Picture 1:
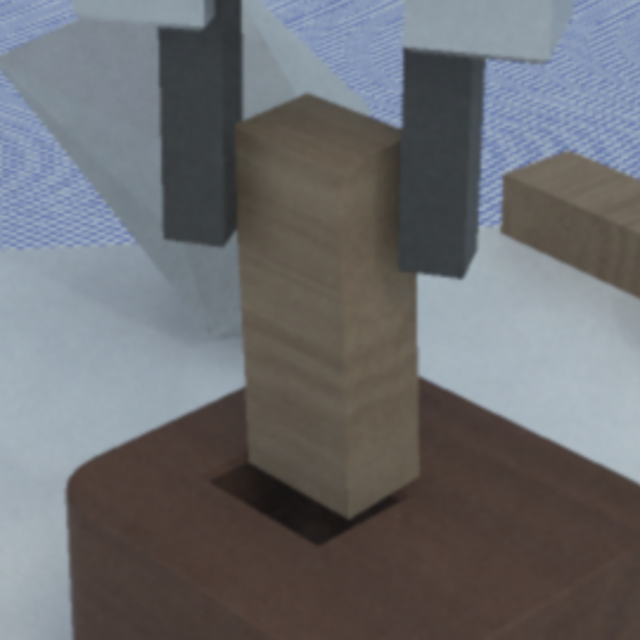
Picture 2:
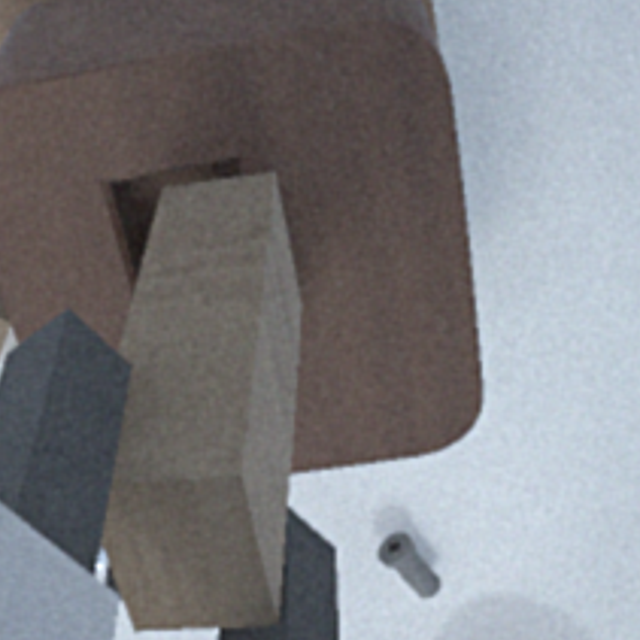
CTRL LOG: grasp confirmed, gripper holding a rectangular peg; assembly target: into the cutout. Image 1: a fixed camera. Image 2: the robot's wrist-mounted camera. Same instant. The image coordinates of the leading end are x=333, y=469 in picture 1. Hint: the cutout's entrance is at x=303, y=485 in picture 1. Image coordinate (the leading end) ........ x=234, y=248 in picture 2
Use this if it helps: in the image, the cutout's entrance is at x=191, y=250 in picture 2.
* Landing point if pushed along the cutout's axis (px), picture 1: x=333, y=472
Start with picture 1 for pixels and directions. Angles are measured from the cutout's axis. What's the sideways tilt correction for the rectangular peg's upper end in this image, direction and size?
Right, 2°
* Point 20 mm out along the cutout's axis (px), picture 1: x=304, y=373
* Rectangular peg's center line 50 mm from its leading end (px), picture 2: x=194, y=499
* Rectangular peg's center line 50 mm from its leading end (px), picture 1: x=324, y=184
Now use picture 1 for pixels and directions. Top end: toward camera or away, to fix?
away
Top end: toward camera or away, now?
toward
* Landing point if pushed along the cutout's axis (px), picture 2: x=234, y=245
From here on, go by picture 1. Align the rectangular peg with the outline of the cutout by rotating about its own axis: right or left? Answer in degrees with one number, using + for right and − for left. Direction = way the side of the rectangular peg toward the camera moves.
0
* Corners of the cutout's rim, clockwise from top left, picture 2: x=107, y=185, x=237, y=163, x=269, y=311, x=148, y=328
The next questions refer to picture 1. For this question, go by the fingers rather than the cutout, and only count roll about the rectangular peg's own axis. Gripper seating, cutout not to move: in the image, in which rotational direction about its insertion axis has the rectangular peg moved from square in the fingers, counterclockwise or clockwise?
Clockwise
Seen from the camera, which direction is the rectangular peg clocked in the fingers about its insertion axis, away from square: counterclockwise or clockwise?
clockwise
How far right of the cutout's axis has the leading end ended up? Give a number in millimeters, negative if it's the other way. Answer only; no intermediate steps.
5
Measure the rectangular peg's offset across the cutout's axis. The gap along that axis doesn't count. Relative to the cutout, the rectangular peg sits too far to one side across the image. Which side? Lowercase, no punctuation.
right
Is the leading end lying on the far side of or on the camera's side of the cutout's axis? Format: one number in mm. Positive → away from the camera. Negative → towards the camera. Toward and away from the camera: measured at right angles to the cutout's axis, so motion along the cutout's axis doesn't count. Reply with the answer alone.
4
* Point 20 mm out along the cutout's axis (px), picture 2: x=181, y=332
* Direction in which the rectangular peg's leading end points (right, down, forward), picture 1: [0.07, 0.90, 0.44]
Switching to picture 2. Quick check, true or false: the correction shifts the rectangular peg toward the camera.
False
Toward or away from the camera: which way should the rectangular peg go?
Away from the camera
